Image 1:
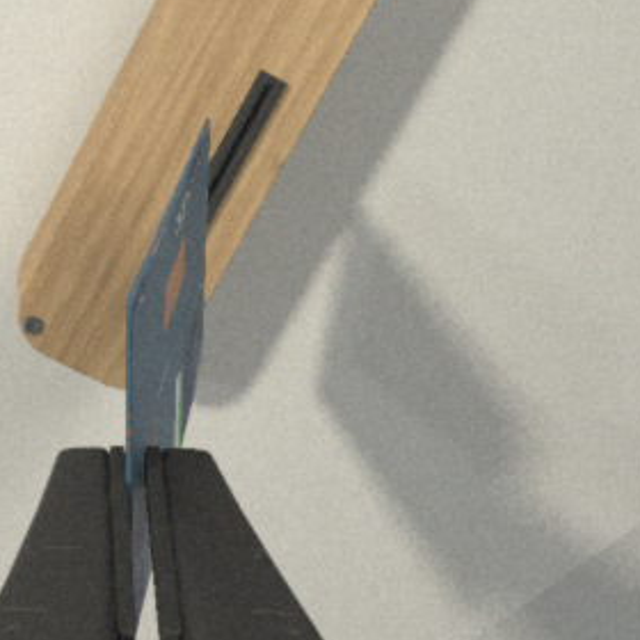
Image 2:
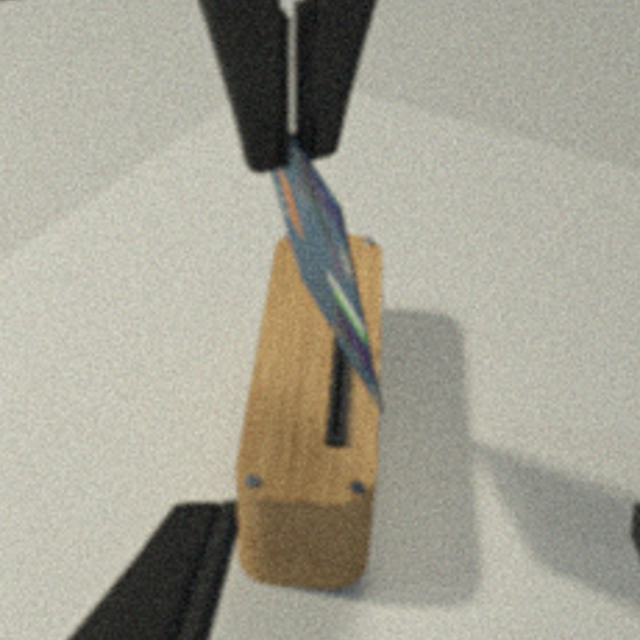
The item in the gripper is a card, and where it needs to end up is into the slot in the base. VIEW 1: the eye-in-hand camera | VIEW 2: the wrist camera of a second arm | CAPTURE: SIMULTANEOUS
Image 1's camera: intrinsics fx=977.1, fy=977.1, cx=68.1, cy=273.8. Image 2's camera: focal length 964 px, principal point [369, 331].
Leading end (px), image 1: [204, 246]
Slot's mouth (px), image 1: [209, 197]
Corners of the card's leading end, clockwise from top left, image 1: [206, 124], [210, 125], [202, 356], [198, 356]
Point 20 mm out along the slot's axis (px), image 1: [228, 210]
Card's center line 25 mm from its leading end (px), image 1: [188, 296]
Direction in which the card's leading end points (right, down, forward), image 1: [0.24, -0.39, 0.89]
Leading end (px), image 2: [340, 342]
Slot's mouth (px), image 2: [340, 371]
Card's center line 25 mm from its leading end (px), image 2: [327, 292]
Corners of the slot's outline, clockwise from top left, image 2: [342, 318], [346, 318], [338, 433], [333, 432]
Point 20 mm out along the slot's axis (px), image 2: [343, 320]
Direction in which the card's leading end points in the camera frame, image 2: [0.11, 0.55, 0.83]
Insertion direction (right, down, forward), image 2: [-0.07, 0.77, 0.63]
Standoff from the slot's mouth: 19 mm
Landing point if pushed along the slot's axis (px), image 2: [337, 391]
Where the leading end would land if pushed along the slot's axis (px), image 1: [188, 230]
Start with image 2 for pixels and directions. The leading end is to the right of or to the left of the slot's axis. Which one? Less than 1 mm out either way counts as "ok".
ok
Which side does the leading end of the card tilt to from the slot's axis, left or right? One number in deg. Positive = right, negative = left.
+10
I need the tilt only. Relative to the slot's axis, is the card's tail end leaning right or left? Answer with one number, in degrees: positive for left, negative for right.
+10
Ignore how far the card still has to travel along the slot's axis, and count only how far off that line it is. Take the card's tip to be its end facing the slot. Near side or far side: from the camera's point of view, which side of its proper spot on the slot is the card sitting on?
Near side
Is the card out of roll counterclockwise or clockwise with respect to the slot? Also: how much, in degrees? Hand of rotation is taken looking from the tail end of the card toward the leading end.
Counterclockwise, 28°
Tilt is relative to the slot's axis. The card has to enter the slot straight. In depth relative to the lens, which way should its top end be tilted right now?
Away from the lens
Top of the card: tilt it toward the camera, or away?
Away
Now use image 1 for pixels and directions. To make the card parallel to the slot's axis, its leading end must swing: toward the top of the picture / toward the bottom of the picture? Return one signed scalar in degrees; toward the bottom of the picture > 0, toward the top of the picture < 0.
+11
